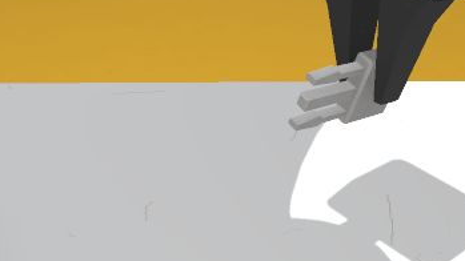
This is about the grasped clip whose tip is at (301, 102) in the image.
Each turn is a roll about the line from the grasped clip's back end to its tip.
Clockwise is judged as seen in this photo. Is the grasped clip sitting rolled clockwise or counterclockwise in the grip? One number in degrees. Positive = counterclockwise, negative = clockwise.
-19
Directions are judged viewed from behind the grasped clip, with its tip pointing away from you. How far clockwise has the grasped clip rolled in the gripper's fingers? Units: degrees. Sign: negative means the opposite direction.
-19
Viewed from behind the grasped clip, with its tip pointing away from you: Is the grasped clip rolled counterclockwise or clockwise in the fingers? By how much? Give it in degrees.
Counterclockwise, 19°
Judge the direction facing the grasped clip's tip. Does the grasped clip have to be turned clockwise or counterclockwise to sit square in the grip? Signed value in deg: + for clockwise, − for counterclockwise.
-19
